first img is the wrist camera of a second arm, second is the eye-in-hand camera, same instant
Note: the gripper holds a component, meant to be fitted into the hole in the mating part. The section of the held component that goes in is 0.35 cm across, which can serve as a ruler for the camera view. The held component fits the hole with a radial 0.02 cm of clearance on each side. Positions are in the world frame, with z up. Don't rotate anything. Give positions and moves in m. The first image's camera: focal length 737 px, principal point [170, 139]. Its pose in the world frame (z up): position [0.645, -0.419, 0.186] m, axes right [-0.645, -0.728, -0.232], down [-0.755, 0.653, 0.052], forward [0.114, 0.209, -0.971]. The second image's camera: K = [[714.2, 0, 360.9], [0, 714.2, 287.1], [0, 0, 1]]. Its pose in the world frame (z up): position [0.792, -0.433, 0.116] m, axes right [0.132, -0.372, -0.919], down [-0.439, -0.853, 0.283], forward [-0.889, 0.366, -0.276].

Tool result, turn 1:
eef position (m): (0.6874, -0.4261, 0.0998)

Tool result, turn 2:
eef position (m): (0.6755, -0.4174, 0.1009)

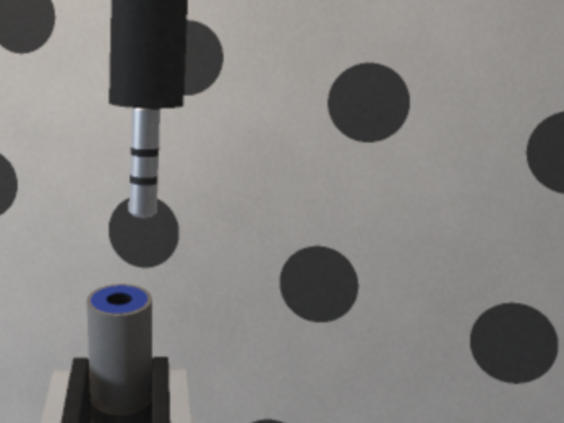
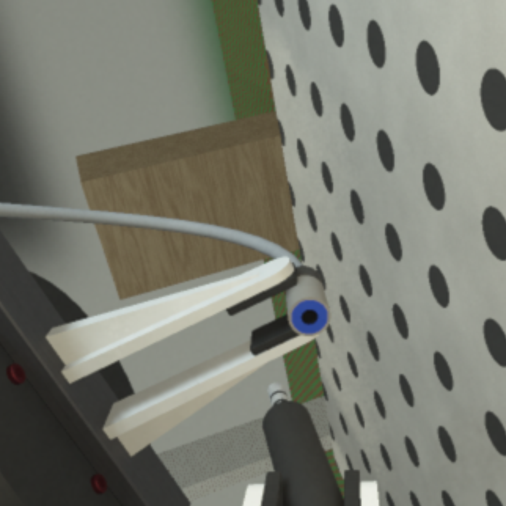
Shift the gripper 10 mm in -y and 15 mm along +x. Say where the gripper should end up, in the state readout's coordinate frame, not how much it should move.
(0.6905, -0.4274, 0.1009)

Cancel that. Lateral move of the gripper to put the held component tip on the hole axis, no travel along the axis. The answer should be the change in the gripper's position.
(0.0062, 0.0032, -0.0096)
